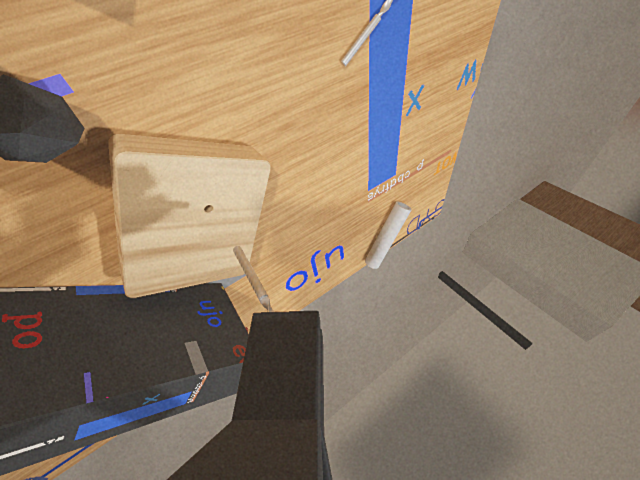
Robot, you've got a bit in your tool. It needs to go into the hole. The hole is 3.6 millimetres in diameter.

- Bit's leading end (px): [236, 248]
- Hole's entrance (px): [208, 209]
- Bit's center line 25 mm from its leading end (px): [265, 300]
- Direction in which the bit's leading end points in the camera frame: [-0.52, -0.62, 0.59]
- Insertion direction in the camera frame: [-0.56, -0.59, 0.58]
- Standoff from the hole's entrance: 27.3 mm
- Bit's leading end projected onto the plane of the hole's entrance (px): [210, 208]
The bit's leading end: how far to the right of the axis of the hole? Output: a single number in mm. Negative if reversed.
0.8
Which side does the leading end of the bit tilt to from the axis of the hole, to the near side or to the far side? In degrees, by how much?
0 degrees
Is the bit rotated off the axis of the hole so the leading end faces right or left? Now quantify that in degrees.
Right, 3 degrees
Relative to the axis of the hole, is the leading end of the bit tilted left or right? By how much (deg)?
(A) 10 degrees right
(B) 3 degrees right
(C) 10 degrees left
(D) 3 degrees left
B
